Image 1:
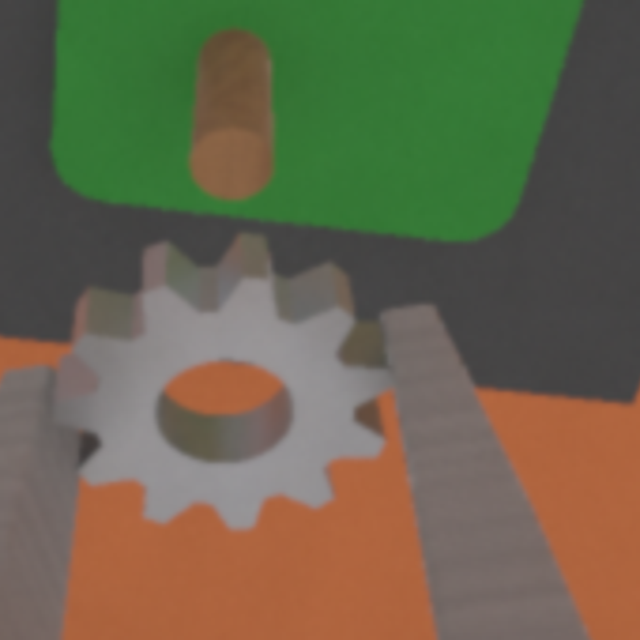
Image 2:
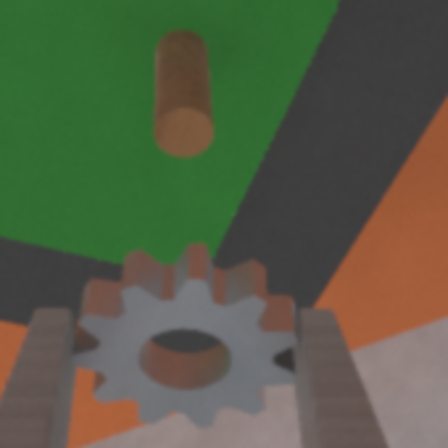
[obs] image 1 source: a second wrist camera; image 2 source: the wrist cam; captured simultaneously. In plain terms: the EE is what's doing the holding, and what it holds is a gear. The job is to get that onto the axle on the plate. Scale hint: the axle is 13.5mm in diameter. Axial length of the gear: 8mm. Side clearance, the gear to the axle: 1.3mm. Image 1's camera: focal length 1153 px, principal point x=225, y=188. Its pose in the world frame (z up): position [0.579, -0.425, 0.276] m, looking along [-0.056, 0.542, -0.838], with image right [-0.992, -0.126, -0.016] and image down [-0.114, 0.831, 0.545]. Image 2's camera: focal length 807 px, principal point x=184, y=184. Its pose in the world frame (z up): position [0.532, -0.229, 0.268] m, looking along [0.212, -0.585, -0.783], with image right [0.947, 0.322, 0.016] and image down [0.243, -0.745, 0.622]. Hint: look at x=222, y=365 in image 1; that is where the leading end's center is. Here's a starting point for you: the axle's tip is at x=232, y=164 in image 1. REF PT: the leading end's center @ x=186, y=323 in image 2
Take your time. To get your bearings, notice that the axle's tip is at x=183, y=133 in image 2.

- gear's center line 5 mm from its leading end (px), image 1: x=223, y=394
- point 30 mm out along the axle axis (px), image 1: x=229, y=277
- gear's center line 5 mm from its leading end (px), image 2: x=185, y=345
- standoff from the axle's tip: 53.3 mm
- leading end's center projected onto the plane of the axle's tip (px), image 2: x=182, y=148
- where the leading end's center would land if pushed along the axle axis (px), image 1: x=228, y=141
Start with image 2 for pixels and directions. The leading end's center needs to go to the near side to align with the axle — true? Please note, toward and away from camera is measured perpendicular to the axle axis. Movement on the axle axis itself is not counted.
yes
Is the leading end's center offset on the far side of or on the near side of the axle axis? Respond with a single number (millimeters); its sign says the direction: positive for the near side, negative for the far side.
-4.5
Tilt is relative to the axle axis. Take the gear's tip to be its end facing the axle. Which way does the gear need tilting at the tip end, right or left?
Left
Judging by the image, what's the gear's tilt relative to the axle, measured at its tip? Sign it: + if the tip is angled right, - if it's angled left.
3°
